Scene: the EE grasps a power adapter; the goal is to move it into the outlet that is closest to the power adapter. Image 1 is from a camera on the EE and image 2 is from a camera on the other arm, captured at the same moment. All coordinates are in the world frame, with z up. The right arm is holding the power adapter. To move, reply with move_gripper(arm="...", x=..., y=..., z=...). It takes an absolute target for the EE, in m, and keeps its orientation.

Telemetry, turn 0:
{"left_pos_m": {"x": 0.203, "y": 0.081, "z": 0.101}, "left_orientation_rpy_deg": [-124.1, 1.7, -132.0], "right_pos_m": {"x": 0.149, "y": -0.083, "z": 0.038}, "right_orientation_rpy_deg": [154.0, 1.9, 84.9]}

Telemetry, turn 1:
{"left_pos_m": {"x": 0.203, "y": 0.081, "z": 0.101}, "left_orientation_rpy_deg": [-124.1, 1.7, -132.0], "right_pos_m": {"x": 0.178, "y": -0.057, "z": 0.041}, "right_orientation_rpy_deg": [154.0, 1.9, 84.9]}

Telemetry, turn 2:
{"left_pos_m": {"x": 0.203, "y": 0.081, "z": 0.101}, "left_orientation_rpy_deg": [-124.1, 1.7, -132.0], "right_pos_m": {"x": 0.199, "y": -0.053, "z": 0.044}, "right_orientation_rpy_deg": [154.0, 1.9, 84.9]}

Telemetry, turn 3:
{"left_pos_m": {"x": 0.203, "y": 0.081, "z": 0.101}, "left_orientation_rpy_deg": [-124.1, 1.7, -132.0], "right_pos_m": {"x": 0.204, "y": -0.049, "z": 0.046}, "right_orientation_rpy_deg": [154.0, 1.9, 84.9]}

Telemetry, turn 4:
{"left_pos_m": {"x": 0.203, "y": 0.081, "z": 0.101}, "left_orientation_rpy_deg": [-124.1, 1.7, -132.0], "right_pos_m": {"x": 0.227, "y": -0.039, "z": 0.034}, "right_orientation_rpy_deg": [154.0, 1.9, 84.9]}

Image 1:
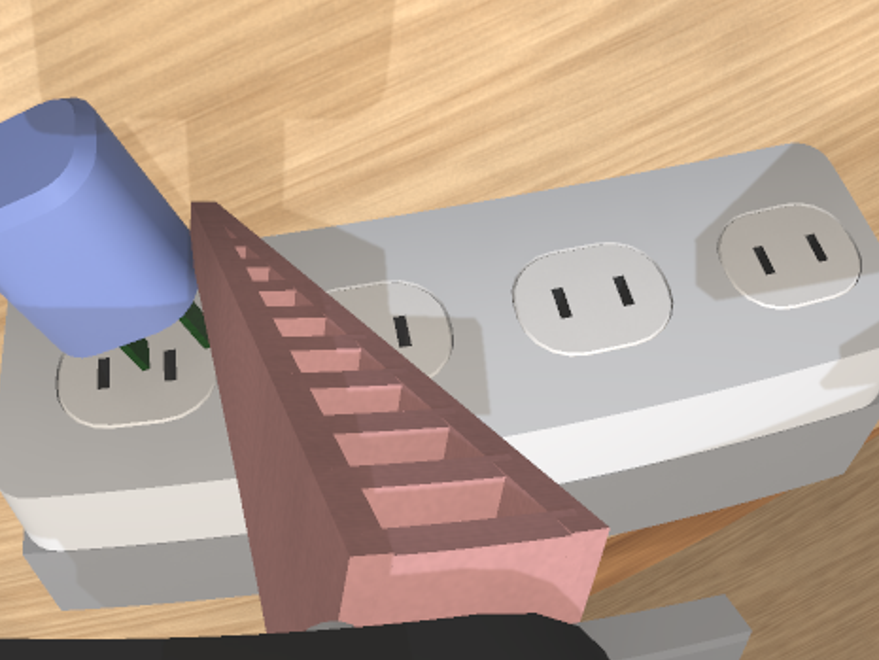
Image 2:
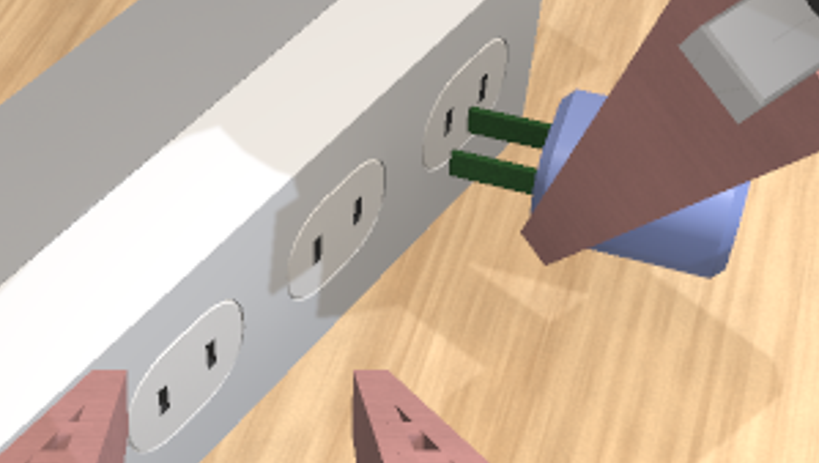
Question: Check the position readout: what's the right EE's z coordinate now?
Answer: 0.034
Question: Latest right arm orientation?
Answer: [154.0, 1.9, 84.9]
